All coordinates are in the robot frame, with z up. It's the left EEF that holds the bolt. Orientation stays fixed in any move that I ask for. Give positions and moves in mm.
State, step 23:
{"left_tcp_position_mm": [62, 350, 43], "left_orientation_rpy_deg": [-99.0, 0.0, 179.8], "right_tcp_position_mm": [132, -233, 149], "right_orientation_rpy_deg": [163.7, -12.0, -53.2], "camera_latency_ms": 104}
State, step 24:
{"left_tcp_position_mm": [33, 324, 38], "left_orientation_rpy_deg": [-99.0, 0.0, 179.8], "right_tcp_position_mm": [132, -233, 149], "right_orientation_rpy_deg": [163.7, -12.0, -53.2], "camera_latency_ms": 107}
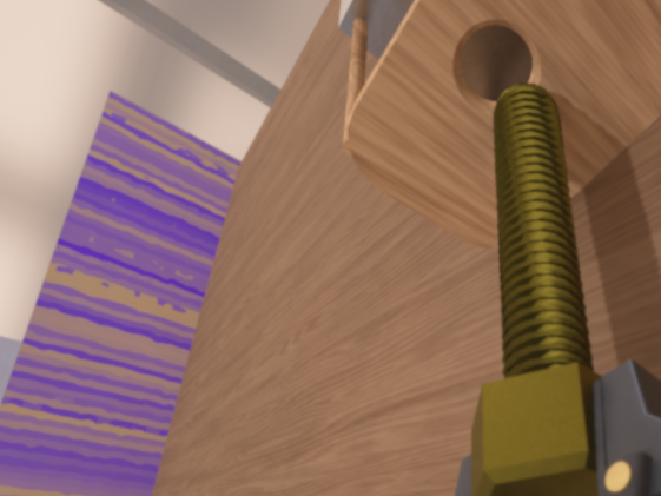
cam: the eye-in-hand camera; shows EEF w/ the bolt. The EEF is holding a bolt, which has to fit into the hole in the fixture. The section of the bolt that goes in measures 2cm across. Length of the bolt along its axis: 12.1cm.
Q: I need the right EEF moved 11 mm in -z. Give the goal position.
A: [132, -233, 138]

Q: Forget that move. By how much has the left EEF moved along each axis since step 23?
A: [-29, -26, -5]
